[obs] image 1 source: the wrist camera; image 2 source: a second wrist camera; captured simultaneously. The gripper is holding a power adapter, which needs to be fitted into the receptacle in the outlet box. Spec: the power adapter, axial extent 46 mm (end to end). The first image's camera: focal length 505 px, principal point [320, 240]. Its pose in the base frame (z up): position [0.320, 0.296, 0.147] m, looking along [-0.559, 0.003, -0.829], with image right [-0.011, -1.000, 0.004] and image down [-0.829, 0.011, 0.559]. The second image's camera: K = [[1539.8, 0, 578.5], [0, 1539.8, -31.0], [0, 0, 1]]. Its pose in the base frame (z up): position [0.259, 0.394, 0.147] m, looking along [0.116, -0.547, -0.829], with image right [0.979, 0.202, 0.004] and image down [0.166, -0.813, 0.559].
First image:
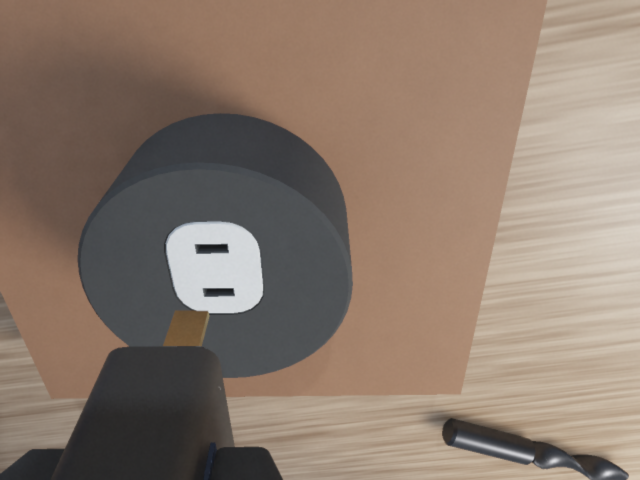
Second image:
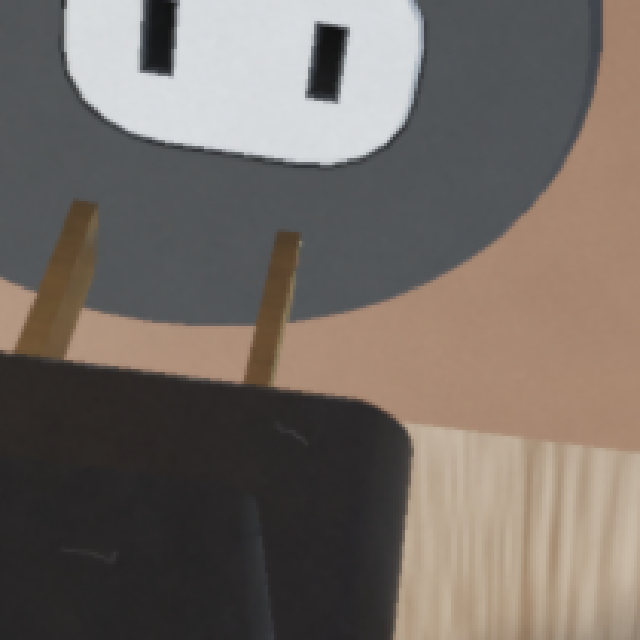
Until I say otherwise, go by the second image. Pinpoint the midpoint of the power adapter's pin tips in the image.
[186, 247]
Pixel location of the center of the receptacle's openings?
[243, 49]
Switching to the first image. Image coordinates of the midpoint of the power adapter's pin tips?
[197, 336]
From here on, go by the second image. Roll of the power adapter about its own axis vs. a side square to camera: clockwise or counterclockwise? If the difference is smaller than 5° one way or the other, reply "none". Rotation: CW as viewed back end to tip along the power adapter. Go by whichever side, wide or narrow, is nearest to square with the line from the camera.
Counterclockwise
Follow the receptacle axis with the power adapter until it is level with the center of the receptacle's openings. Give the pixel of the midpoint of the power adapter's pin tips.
[244, 50]
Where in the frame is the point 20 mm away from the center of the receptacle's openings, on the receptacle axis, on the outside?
[188, 235]
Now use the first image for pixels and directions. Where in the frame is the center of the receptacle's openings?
[215, 271]
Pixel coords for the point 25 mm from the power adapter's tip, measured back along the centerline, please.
[166, 450]
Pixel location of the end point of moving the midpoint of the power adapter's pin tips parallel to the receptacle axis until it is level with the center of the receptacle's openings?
[215, 271]
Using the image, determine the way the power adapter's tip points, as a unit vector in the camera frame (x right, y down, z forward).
[0.00, -0.56, 0.83]
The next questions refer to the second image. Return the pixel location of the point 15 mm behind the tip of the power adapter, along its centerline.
[130, 437]
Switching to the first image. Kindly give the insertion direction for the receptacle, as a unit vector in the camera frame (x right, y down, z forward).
[0.00, -0.56, 0.83]
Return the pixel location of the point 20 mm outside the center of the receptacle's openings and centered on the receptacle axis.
[198, 332]
